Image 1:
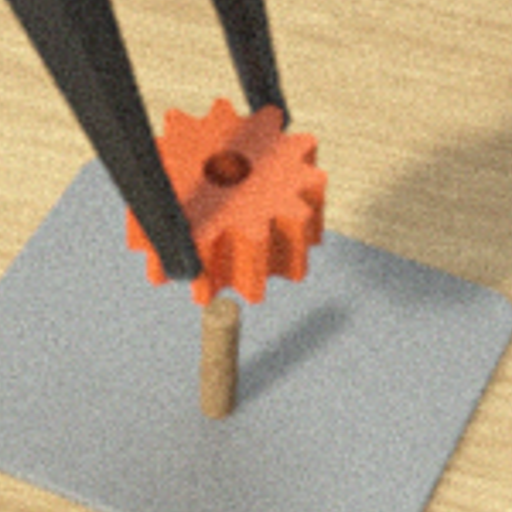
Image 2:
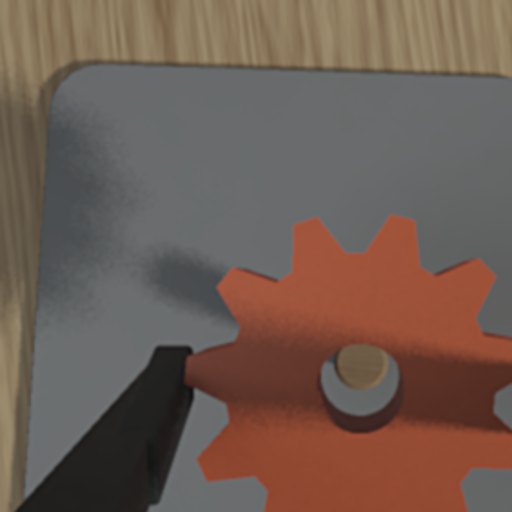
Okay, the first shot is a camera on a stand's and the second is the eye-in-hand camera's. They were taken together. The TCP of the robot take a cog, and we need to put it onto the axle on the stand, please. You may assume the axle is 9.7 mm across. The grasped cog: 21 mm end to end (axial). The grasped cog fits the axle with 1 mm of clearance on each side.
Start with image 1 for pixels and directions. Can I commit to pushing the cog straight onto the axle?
Yes. It's lined up and straight, so push it straight on.
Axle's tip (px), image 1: [221, 309]
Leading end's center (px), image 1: [224, 231]
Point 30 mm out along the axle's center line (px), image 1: [224, 225]
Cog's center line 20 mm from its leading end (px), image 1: [226, 173]
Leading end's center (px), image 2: [359, 375]
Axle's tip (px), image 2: [360, 362]
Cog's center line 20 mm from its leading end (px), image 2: [360, 387]
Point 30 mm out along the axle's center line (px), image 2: [361, 376]
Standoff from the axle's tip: 2.78 cm
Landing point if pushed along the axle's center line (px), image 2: [359, 362]
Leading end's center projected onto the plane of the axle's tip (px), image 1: [221, 308]
